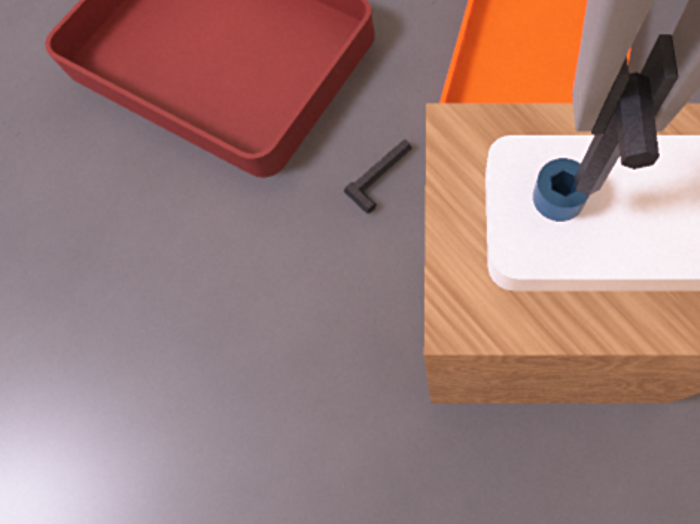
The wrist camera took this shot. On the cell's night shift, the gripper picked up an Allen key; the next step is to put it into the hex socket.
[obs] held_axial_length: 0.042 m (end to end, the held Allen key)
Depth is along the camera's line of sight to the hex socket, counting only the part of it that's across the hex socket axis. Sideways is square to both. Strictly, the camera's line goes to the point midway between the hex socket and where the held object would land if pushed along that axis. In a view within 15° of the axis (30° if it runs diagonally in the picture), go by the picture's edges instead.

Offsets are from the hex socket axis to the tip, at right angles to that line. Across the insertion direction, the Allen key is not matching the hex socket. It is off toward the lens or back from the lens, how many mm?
Toward the lens, 2 mm.
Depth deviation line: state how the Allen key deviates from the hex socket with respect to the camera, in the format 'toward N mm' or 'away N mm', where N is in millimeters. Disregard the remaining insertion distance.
toward 2 mm
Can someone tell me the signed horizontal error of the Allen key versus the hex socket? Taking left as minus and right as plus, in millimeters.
+5 mm
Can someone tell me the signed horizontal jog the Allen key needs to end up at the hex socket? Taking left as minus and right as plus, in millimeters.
-5 mm
